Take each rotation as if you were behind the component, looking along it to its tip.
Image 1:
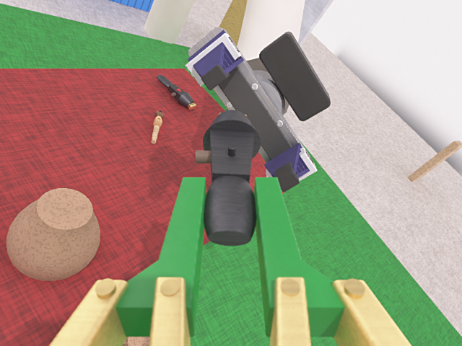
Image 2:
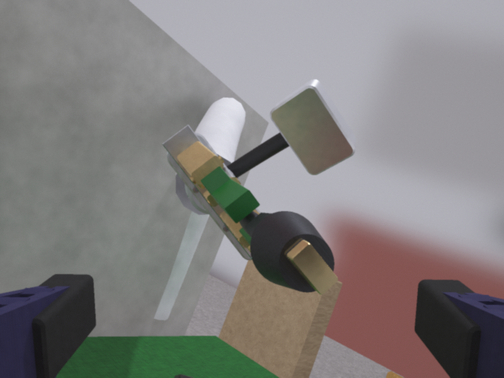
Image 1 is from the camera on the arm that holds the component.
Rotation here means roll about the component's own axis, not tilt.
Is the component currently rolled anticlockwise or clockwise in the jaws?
clockwise

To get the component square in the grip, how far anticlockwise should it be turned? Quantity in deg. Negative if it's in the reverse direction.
3
